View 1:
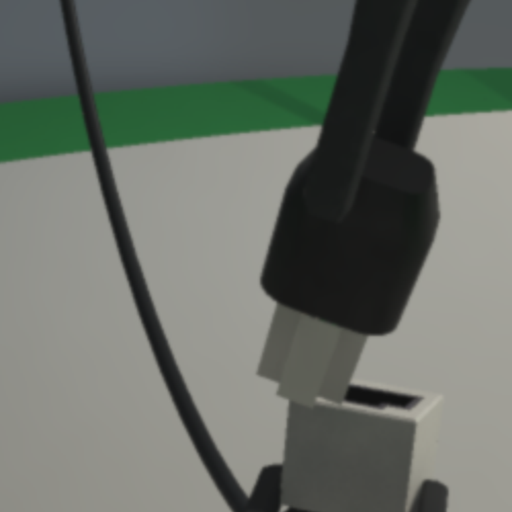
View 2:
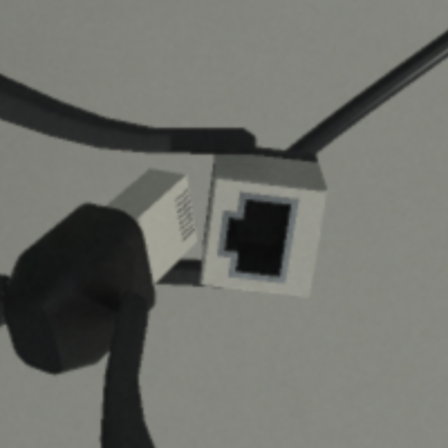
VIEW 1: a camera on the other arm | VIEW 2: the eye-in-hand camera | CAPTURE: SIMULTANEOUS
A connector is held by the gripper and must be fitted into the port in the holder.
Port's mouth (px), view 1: (370, 395)
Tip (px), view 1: (304, 374)
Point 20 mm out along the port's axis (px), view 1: (386, 257)
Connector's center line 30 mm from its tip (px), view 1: (367, 193)
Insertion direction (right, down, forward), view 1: [-0.13, 0.98, 0.16]
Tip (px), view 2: (174, 204)
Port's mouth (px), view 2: (263, 238)
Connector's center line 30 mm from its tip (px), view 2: (53, 315)
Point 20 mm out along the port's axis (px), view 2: (267, 285)
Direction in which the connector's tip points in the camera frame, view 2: [0.56, -0.43, 0.71]
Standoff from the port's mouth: 4.8 mm
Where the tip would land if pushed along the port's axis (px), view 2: (176, 194)
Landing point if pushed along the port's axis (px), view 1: (300, 409)

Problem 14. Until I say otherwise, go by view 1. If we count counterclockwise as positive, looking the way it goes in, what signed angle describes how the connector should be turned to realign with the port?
-11°

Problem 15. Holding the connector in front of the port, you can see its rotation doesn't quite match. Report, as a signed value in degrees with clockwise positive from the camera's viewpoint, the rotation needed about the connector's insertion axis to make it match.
+11 degrees

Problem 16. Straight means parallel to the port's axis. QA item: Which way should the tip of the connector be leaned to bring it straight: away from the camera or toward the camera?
The tip should be leaned 33° toward the camera.

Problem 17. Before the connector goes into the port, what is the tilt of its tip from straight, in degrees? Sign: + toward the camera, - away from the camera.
-33°

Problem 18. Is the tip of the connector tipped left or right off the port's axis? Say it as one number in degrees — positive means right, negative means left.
-10

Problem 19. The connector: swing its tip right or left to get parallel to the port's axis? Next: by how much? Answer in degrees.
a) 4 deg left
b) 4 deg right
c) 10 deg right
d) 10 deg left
c

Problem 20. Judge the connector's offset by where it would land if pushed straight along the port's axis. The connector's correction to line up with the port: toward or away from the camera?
Away

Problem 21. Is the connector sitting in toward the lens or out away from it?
in

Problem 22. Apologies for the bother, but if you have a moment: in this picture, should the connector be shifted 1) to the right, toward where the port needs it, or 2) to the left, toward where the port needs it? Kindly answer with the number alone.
1

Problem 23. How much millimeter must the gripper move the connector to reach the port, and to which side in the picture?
9.3 mm to the right

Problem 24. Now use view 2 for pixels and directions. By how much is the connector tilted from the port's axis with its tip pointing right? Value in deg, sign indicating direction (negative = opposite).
30

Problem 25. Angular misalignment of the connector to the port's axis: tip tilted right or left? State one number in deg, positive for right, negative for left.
30
